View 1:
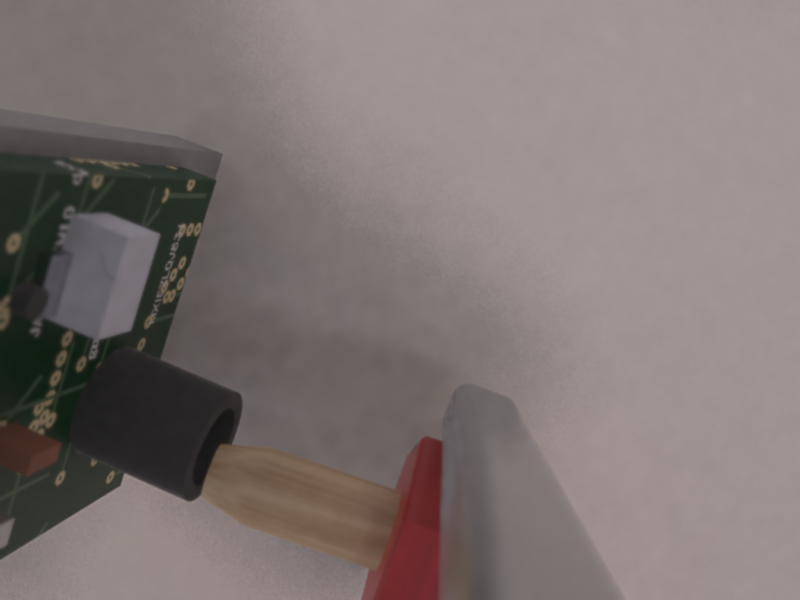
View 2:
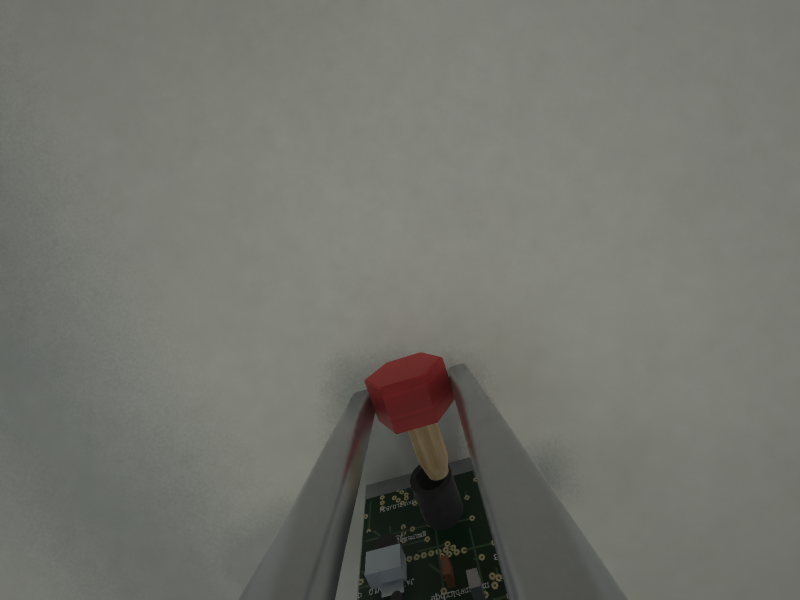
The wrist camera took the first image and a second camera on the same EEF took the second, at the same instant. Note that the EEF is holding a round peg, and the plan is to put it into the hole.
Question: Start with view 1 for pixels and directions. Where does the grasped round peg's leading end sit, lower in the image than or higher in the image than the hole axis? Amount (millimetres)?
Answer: 3 mm lower
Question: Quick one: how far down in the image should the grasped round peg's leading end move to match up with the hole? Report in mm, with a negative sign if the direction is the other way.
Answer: -3
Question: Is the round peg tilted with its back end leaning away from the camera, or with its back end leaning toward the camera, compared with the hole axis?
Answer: away
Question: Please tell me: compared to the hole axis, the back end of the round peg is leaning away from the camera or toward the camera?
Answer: away
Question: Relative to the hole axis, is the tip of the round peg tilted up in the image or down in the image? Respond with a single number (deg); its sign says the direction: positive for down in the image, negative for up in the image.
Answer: 5
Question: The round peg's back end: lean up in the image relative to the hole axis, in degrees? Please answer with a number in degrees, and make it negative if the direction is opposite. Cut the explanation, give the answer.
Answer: 5
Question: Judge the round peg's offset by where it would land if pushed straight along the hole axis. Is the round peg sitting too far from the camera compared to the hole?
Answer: Yes
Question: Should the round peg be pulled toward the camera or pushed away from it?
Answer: pulled
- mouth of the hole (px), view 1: (214, 446)
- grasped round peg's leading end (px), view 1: (211, 470)
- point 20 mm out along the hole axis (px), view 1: (367, 513)
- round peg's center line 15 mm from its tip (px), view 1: (330, 511)
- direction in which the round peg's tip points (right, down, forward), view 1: [-0.95, -0.33, -0.02]
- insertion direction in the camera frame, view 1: [-0.92, -0.36, 0.15]
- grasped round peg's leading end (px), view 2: (438, 473)
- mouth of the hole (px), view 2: (430, 476)
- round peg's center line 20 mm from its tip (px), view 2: (419, 417)
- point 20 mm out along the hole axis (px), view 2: (412, 427)
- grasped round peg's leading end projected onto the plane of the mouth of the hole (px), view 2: (439, 474)
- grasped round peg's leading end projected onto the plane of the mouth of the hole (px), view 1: (206, 468)
